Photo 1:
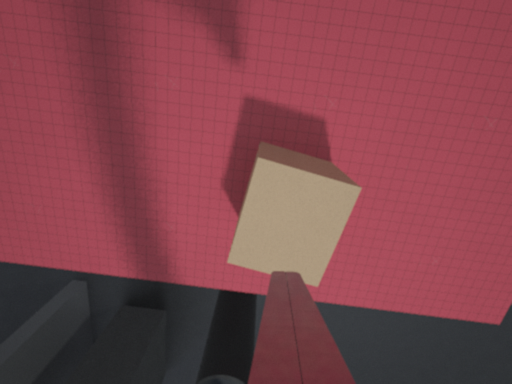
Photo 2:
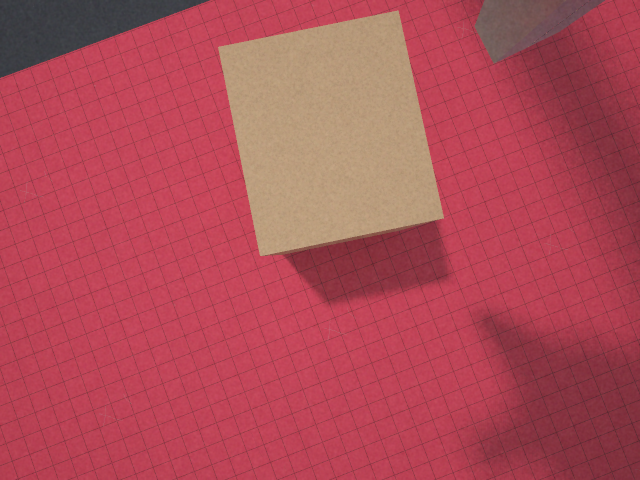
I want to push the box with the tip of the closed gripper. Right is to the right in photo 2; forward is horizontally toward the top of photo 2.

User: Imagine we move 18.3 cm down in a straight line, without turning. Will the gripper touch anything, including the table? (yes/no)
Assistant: yes
